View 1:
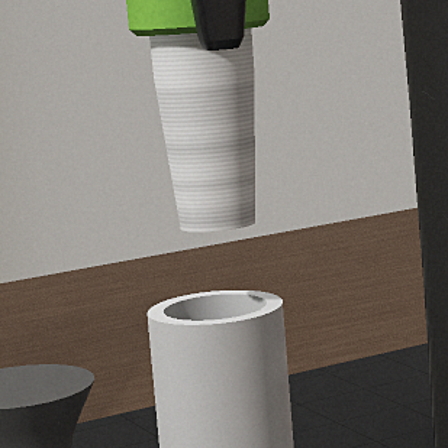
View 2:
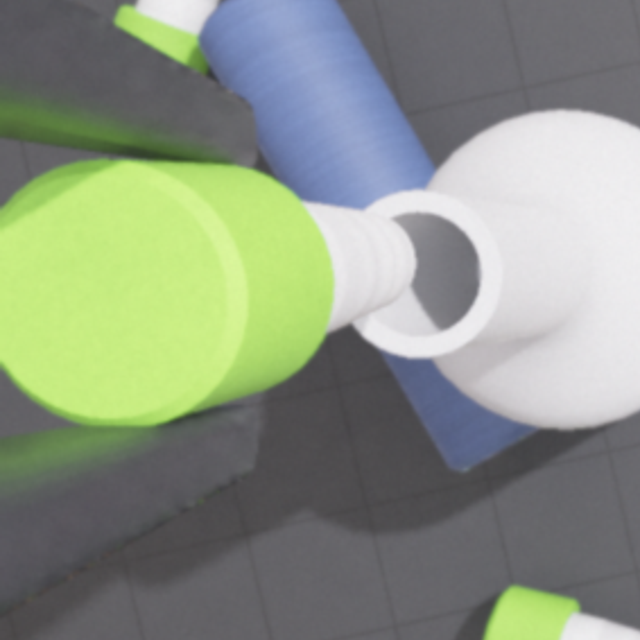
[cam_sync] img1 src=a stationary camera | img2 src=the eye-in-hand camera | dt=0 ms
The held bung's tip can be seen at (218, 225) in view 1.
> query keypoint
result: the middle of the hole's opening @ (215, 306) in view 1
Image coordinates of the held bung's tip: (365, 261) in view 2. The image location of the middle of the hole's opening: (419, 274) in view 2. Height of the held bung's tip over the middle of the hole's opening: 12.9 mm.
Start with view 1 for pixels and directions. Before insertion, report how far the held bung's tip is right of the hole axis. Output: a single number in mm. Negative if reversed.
1.5
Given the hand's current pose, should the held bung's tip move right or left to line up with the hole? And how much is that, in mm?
left, 1.5 mm
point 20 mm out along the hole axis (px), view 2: (348, 275)
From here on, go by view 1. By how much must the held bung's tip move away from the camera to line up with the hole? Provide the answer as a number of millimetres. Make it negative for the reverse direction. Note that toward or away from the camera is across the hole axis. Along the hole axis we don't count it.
1.3
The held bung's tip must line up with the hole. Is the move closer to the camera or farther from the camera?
farther
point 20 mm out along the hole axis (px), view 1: (204, 179)
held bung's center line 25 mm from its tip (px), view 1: (203, 61)
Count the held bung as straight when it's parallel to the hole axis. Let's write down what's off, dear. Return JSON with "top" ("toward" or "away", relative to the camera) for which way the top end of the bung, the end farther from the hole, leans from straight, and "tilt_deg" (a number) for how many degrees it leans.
{"top": "away", "tilt_deg": 3}
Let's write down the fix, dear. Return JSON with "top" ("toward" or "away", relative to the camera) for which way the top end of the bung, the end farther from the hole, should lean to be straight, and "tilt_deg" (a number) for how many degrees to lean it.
{"top": "toward", "tilt_deg": 3}
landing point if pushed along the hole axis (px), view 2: (409, 261)
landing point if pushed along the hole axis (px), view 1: (225, 308)
